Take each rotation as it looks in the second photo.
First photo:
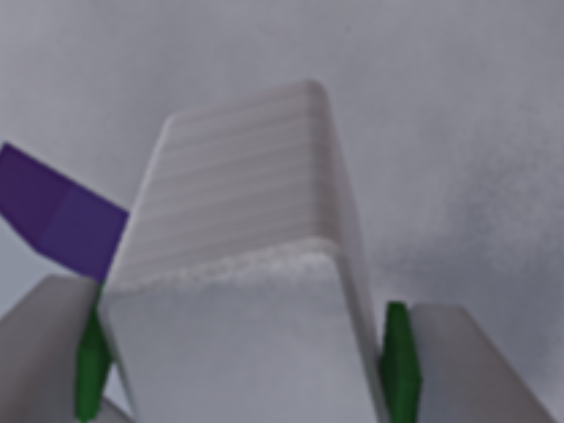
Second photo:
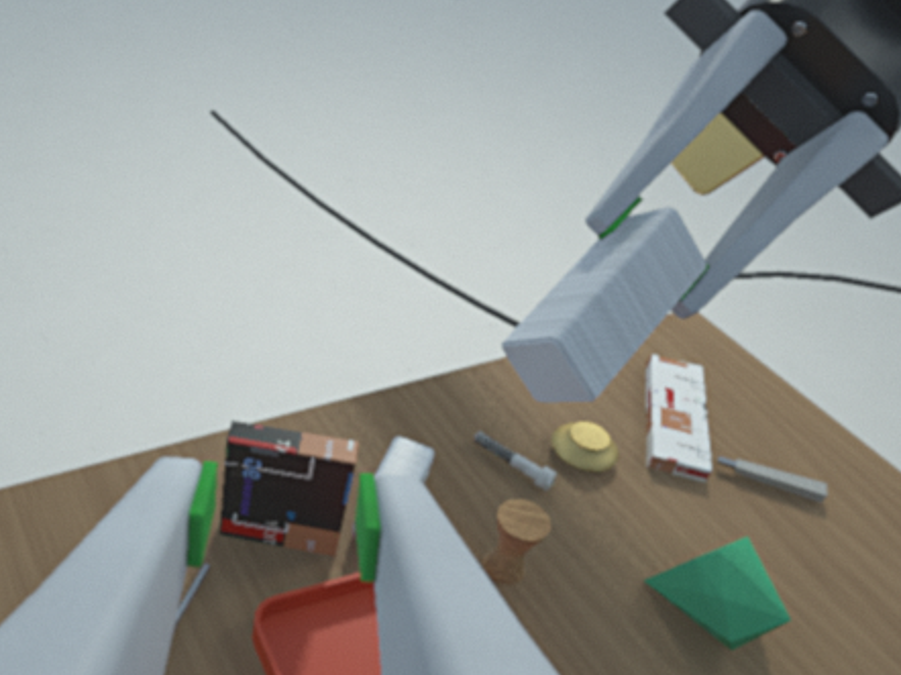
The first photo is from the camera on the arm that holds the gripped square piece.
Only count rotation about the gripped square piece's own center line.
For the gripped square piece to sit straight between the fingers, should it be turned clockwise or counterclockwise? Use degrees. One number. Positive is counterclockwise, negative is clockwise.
+19
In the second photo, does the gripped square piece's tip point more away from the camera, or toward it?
Toward
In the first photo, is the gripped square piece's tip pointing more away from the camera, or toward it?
Away
